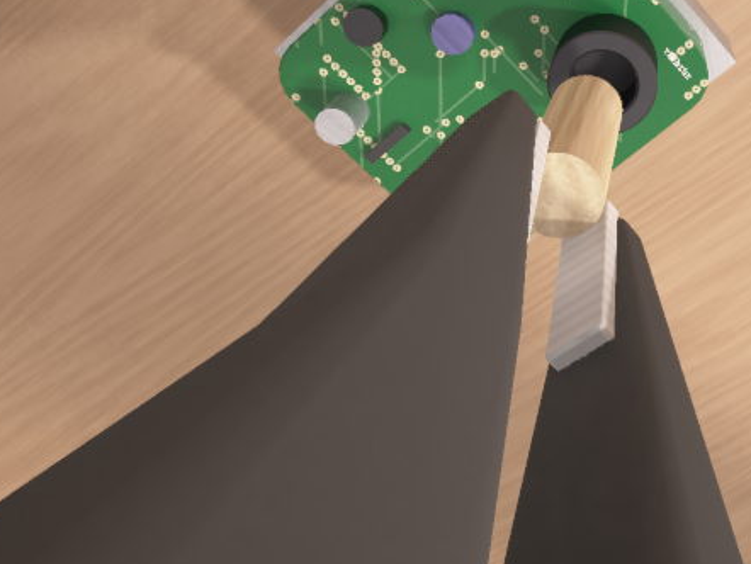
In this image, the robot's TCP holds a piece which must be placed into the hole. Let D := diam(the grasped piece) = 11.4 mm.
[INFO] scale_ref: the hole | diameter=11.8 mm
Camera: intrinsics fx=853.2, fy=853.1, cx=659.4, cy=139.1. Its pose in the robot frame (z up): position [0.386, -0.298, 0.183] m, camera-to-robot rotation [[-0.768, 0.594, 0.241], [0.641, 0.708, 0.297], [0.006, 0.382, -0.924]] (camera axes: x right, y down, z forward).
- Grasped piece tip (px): (586, 109)
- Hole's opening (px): (602, 85)
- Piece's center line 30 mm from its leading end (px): (562, 183)
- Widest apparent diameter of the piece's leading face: 72 px
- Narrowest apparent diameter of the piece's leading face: 67 px
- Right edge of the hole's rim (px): (635, 91)
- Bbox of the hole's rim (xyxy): [568, 52, 636, 116]
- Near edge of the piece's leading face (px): (592, 76)
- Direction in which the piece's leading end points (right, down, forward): [0.02, -0.34, 0.94]
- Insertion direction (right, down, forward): [-0.01, -0.38, 0.92]
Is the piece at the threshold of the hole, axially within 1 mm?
No
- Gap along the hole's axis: 12.3 mm
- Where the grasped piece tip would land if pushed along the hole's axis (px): (591, 84)
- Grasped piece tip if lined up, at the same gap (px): (598, 109)
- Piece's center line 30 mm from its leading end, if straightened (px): (569, 192)
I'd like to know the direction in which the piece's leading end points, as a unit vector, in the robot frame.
[0.00, 0.05, -1.00]
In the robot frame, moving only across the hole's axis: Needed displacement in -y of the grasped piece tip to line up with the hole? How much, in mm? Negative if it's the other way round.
-1.2
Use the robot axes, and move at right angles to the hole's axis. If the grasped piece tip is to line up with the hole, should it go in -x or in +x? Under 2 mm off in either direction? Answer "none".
none
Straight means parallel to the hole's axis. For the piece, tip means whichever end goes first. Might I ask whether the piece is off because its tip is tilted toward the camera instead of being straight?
No
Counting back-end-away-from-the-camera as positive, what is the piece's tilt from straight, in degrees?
-2 degrees
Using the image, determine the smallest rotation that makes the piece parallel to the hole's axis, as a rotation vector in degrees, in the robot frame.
[-3, 0, 0]
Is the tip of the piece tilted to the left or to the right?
The tip is tilted to the right.
